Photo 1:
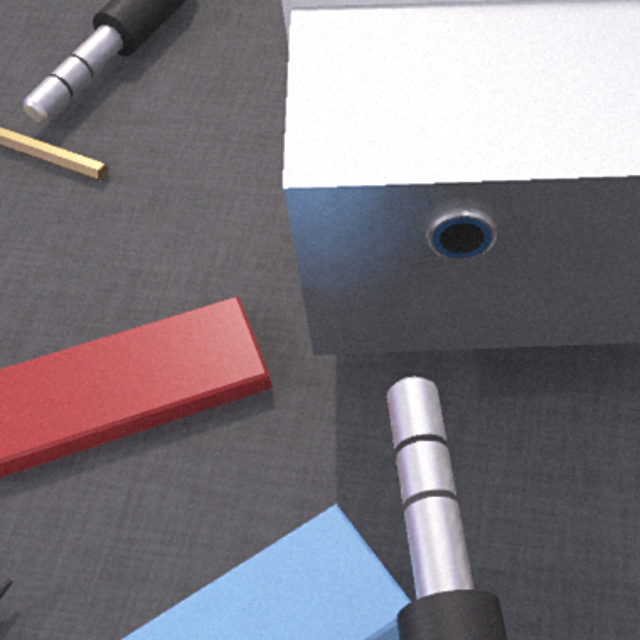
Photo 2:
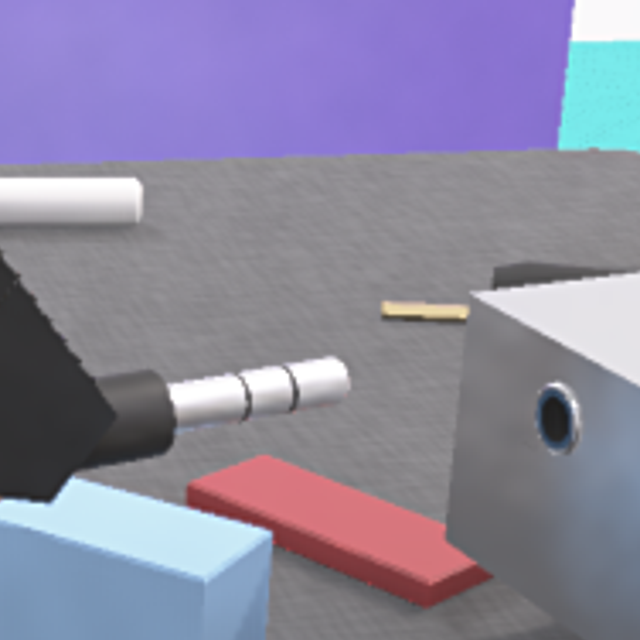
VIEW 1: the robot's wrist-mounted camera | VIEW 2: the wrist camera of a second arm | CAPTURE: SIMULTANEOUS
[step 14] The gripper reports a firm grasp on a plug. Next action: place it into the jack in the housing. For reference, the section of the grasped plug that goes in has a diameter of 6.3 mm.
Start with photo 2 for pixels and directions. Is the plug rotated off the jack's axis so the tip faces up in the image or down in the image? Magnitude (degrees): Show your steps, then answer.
Tip at (339, 379)
30 mm back along its center line: (152, 412)
If it were straight, that would be at (140, 406)
The difference has a component of 7.8 px down in the image
At about 7.77 px/mm, that's 7.8 / 7.77 = 1.0 mm
Its rear end leans asin(1.0 / 30) = 2° that way, so its tip points up in the image
=> Up, 2°
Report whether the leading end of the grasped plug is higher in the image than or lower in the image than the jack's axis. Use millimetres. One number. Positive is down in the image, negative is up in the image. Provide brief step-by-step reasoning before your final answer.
Tip at (339, 379), jack at (555, 419)
Gap along the axis ≈ 30.6 mm
Pushed straight in, it lands at (525, 354)
Its miss has a component of 68.5 px up in the image
Scale that way ≈ 7.18 px/mm
Offset = 68.5 / 7.18 = 9.5 mm
=> -9.5
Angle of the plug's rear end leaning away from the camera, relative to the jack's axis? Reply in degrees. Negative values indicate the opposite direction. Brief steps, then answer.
Tip at (339, 379)
30 mm back along its center line: (152, 412)
If it were straight, that would be at (140, 406)
The difference has a component of 9.6 px toward the camera
At about 3.32 px/mm, that's 9.6 / 3.32 = 2.9 mm
Its rear end leans asin(2.9 / 30) = 6° that way, so its tip points away from the camera
=> -6
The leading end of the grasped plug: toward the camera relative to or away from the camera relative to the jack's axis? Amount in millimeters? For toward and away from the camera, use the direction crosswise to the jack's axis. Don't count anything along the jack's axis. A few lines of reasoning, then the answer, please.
Photo 2: tip at (339, 379), jack at (555, 419)
Photo 1: tip at (411, 387), jack at (462, 238)
Let g be the gap along the axis, d the offset away from photo 2's camera, and s the offset downward in photo 2
s ≈ -9.5 mm
In photo 2 it looks 27.7 mm out along the axis: 0.82 g + 0.57 d + 0.01 s = 27.7
In photo 1 it looks -7.9 mm across the axis (right is positive): -0.94 d + 0.34 s = -7.9
Solving: g = 30.4 mm, d = 5.0 mm
=> Away, 5.0 mm
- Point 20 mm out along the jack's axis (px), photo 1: (471, 348)
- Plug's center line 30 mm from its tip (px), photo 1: (448, 611)
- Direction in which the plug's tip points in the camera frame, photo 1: [-0.15, -0.83, 0.53]
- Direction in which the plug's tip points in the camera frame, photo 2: [0.84, -0.16, 0.51]
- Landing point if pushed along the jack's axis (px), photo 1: (403, 208)
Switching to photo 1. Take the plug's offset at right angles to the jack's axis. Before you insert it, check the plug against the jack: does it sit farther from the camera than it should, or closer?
Closer
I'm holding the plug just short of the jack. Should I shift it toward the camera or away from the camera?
I should shift it away from the camera.
